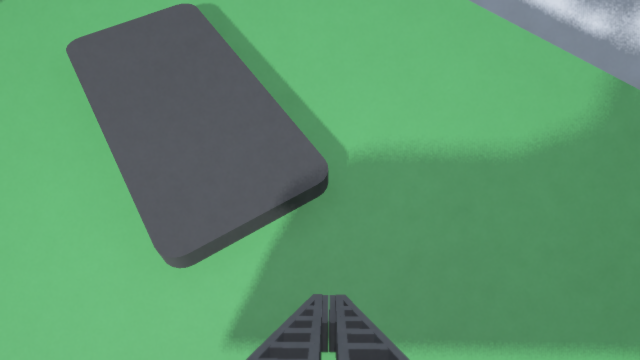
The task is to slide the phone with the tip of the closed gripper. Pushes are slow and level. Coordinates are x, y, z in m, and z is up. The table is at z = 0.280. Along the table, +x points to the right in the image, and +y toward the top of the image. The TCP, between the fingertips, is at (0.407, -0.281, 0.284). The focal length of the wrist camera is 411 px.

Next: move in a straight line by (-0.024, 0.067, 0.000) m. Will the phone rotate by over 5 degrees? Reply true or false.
true

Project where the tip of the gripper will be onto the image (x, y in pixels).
(271, 152)
